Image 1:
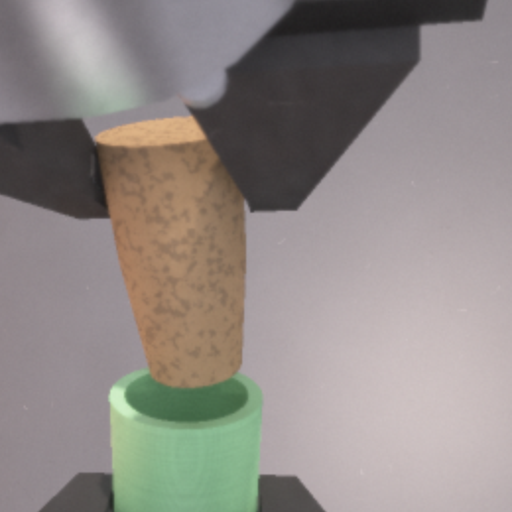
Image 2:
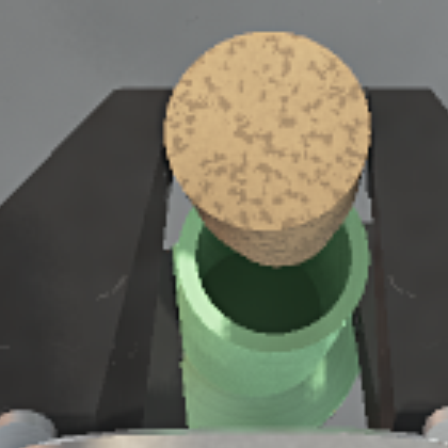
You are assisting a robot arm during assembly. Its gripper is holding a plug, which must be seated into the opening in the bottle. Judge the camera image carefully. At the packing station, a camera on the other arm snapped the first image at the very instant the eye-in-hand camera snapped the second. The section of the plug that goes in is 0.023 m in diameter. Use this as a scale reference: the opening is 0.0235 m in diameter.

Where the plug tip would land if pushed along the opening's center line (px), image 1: (195, 379)
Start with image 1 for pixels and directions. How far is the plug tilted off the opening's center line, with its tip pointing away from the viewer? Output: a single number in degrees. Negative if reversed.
3
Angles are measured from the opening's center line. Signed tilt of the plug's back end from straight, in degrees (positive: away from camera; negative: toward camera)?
-3°
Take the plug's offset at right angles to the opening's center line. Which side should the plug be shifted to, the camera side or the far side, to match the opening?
The camera side, 6.5 mm.
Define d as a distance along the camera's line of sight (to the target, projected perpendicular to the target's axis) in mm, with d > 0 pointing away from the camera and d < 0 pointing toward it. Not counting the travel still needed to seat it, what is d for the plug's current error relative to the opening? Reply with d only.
6.5
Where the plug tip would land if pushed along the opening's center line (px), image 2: (278, 211)
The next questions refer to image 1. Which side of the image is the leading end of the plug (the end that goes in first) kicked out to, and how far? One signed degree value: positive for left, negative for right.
-7°
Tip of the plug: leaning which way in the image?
Right
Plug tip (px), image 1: (196, 365)
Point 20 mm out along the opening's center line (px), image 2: (284, 219)
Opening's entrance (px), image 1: (186, 393)
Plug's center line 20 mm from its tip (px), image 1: (184, 267)
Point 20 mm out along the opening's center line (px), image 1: (187, 292)
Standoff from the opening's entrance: 2.9 mm
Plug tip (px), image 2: (279, 206)
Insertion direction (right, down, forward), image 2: [-0.13, 0.42, 0.90]
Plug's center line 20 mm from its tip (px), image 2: (274, 175)
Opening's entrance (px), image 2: (274, 254)
